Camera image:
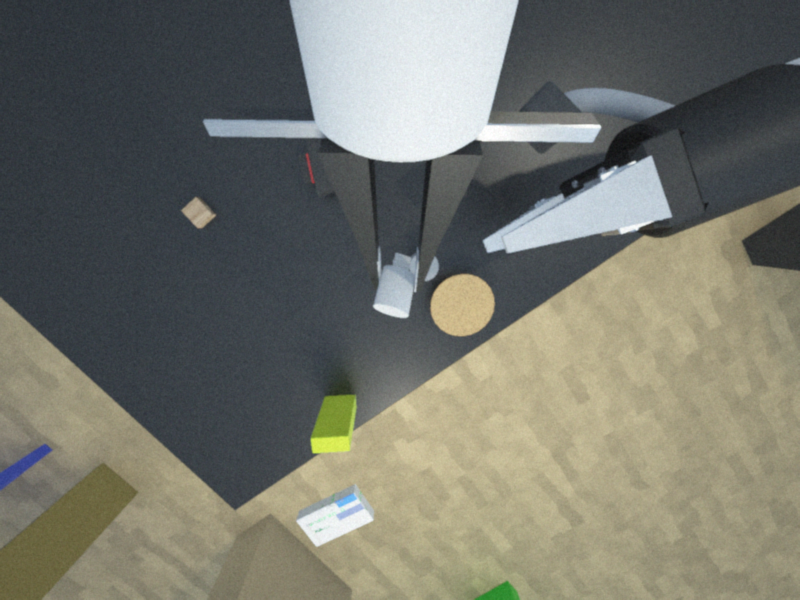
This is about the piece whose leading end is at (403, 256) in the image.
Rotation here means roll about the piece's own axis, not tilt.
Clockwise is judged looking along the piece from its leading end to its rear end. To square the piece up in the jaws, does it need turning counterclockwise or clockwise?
Clockwise
